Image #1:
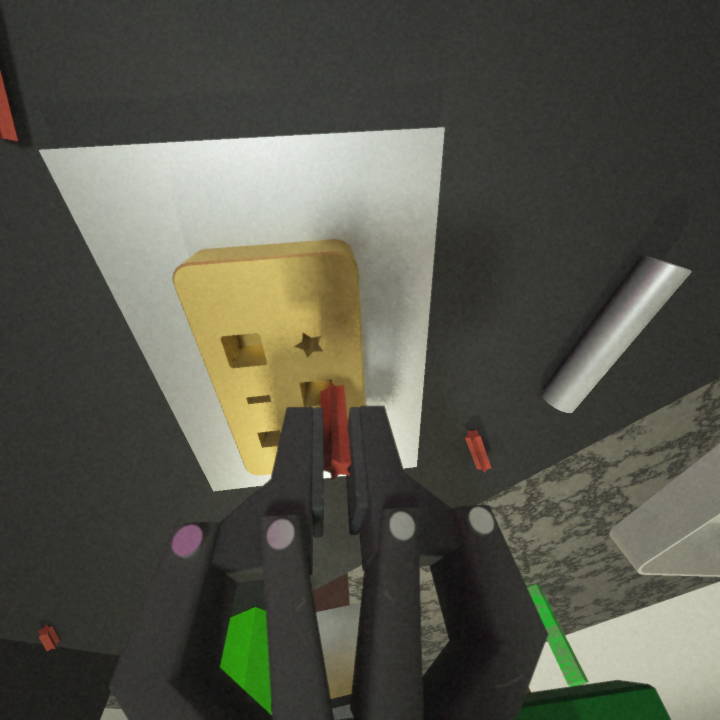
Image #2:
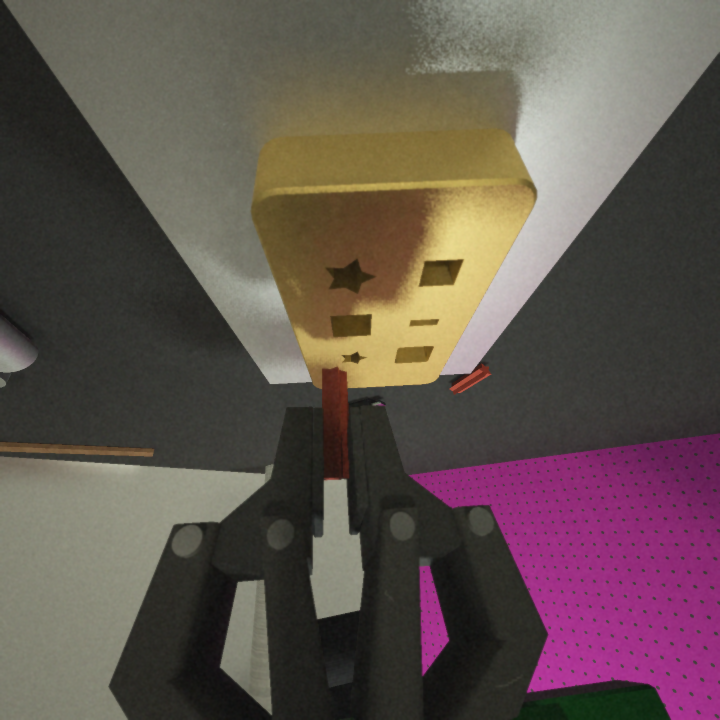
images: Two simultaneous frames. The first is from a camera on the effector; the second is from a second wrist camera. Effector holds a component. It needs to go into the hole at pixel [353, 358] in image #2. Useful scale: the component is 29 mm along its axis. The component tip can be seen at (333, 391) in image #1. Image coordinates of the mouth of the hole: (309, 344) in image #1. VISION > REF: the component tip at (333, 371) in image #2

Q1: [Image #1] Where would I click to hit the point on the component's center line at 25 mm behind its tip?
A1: (336, 454)
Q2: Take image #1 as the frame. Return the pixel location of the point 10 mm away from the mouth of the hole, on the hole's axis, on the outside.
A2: (308, 362)
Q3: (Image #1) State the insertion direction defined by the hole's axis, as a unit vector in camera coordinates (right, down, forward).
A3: [-0.10, -0.54, 0.83]
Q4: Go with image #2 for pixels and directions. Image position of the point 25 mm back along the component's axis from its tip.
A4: (335, 461)
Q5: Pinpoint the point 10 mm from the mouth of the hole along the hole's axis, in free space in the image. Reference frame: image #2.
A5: (354, 385)
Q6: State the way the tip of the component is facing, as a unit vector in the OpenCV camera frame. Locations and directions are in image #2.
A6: [-0.06, -0.89, 0.45]
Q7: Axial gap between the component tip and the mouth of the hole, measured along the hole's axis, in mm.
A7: 9.9 mm
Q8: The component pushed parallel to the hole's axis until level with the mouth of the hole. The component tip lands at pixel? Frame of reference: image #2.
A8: (332, 342)
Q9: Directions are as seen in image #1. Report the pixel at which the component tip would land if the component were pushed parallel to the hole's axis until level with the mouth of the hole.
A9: (332, 372)
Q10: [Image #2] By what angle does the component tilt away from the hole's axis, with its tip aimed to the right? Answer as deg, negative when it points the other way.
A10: 0
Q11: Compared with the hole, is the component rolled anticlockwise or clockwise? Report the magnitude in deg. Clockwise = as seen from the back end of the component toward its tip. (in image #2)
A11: Clockwise, 7 deg
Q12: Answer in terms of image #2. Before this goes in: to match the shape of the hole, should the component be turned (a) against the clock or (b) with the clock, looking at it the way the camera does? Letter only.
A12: a
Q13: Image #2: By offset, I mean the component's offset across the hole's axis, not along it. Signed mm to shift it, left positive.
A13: -6.5 mm
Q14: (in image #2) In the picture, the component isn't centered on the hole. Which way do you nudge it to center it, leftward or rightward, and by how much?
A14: Rightward, 6.5 mm
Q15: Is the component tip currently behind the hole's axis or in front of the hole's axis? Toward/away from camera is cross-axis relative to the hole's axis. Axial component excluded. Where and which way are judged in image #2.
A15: In front
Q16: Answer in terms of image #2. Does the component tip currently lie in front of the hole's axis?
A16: Yes
